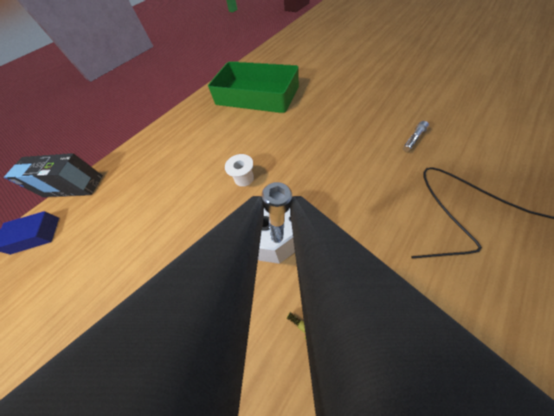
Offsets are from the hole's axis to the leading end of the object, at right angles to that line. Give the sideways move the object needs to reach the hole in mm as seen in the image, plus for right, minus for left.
-6.0 mm
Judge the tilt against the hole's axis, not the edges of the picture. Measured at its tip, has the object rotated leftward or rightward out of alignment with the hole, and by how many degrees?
Leftward, 6°
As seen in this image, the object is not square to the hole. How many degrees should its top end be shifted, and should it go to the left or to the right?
6 degrees, to the left
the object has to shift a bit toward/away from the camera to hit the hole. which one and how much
away, 34.2 mm
